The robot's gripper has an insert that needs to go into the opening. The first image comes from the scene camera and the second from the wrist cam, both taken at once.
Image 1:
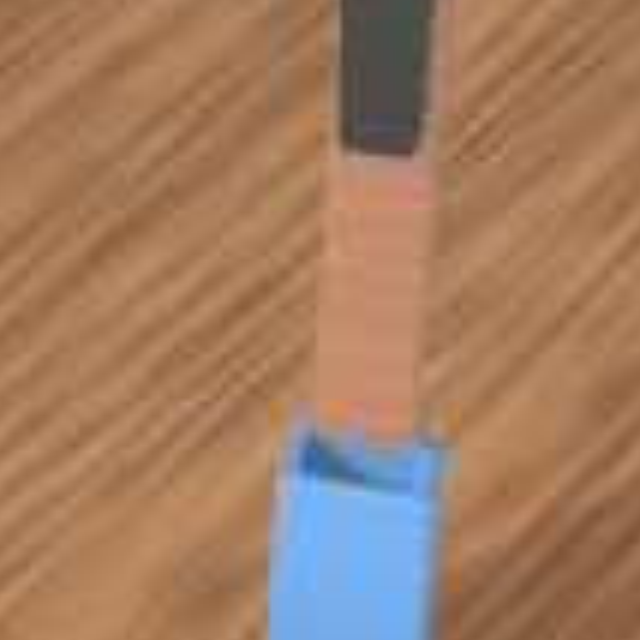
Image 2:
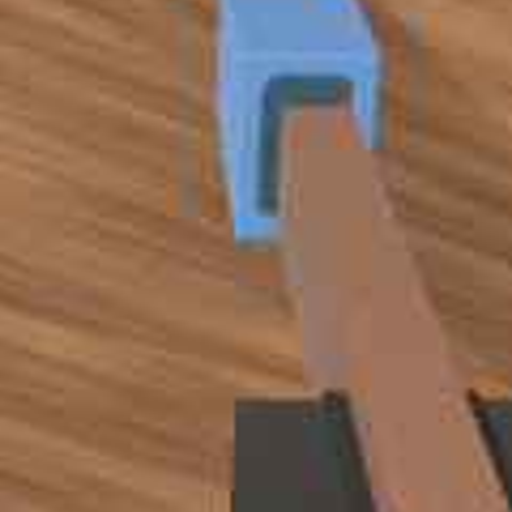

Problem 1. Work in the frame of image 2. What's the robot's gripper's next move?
It's lined up and straight, so push it straight in.
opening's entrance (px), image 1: (362, 459)
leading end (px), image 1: (365, 423)
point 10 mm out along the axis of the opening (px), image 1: (366, 404)
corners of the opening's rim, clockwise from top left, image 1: (310, 428), (426, 447), (414, 490), (297, 471)
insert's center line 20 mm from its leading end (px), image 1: (373, 310)
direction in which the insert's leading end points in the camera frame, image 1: [-0.03, 0.84, 0.54]
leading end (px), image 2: (315, 171)
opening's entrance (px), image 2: (307, 149)
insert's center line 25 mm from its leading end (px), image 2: (345, 274)
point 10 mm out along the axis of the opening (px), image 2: (317, 184)
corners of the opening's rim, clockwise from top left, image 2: (265, 77), (356, 78), (347, 219), (259, 218)
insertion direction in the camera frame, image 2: [-0.05, -0.37, 0.93]
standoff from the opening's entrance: 6.4 mm
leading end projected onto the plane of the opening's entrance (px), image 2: (308, 149)
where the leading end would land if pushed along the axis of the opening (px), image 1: (362, 458)
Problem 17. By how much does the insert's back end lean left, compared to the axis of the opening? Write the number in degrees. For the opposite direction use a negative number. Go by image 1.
0
